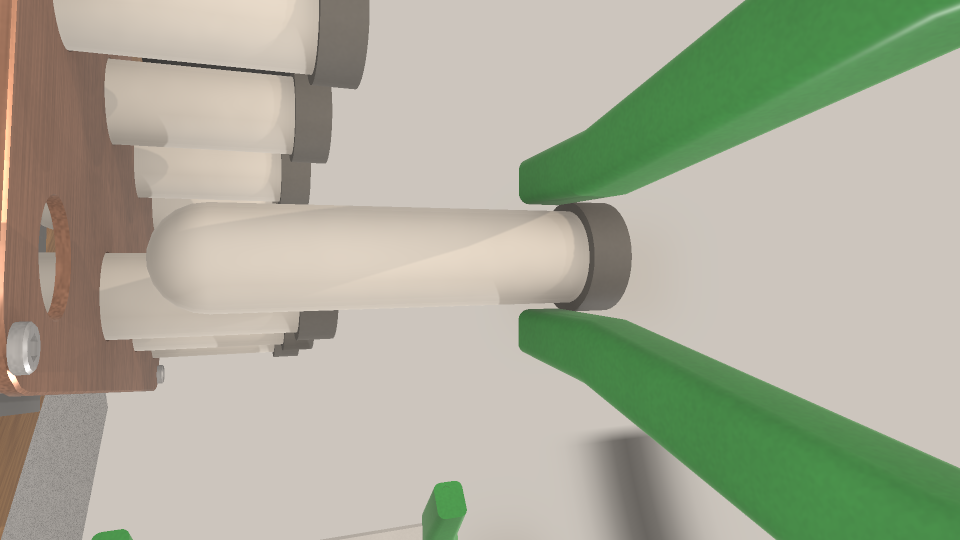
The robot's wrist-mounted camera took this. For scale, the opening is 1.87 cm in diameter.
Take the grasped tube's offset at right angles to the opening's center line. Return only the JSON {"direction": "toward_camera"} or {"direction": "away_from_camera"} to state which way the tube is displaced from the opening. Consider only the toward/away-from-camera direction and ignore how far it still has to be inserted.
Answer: {"direction": "away_from_camera"}
